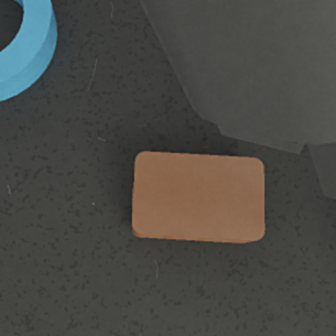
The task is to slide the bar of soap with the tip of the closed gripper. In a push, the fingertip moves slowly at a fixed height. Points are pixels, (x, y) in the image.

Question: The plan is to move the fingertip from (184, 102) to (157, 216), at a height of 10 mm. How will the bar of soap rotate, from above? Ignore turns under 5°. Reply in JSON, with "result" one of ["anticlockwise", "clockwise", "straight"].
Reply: {"result": "anticlockwise"}
